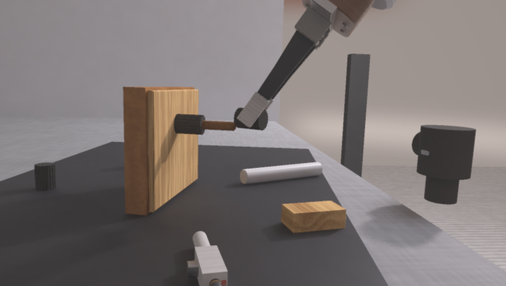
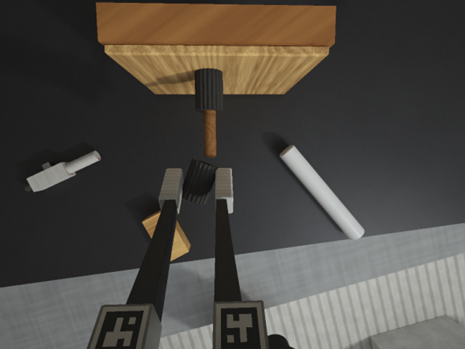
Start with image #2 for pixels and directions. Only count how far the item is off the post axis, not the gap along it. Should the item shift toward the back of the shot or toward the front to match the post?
Toward the back
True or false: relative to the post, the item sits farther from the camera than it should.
False
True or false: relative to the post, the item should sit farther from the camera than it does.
True
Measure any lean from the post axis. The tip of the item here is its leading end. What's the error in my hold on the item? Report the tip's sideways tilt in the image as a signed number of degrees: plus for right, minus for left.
20.3°
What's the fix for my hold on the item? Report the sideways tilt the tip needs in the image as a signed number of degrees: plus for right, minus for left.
-20.3°
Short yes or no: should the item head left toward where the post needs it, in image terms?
No
